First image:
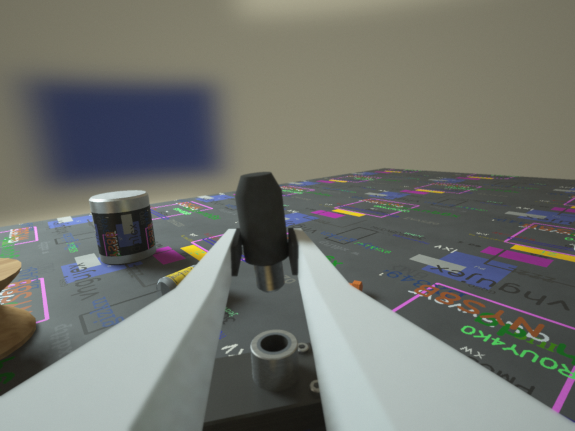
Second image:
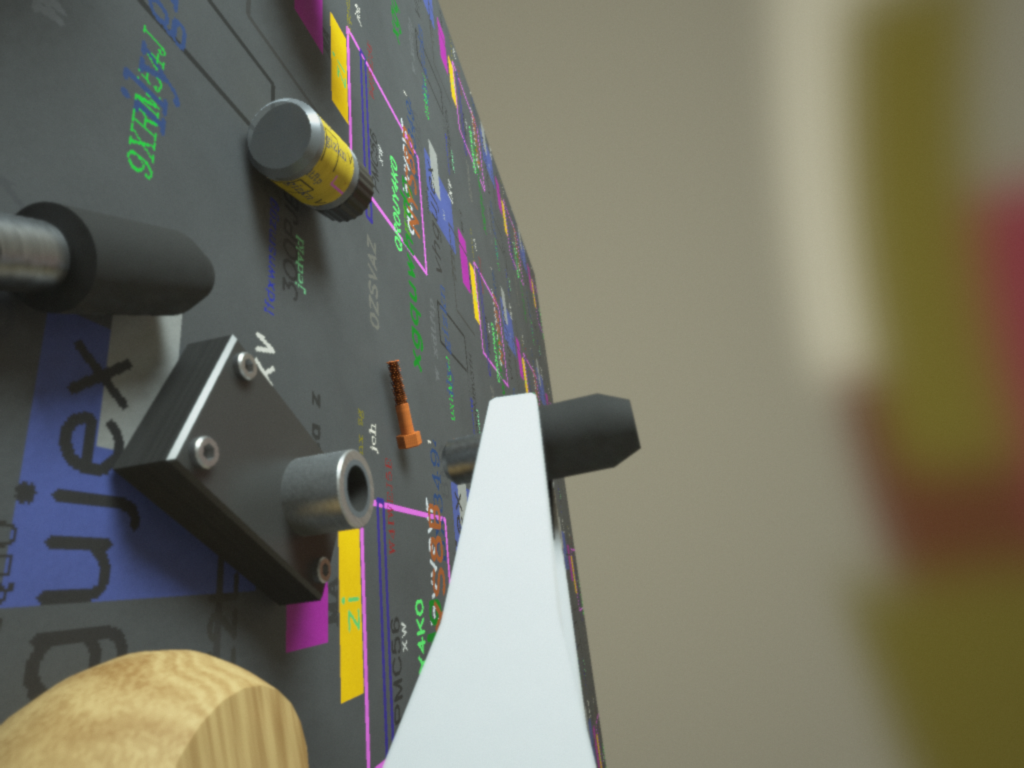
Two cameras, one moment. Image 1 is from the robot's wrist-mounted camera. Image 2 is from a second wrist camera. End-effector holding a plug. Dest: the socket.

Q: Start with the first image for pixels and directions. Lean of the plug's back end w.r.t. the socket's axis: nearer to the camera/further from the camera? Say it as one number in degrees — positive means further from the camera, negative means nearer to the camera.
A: 0
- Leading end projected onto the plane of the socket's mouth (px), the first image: (274, 337)
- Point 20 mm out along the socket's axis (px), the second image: (432, 476)
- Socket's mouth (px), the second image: (357, 488)
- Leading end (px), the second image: (448, 463)
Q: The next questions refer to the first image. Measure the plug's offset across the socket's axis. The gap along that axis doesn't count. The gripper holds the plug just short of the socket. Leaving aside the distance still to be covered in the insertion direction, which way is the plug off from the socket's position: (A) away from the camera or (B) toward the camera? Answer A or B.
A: A
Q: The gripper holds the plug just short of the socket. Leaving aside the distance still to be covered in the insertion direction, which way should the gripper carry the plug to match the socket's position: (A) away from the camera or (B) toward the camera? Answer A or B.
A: B
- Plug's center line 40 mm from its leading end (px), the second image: (604, 430)
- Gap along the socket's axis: 23.4 mm
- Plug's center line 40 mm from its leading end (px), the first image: (258, 193)
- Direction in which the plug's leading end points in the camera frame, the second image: [-0.95, 0.23, 0.21]
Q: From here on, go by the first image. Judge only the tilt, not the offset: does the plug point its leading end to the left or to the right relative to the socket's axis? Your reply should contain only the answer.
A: Right
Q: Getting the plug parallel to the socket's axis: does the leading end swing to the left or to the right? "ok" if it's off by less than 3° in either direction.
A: Left
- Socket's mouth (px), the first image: (274, 343)
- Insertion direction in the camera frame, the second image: [-0.97, 0.17, 0.16]
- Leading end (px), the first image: (271, 287)
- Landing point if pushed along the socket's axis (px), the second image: (361, 477)
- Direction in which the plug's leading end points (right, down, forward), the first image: [0.11, 0.96, 0.25]
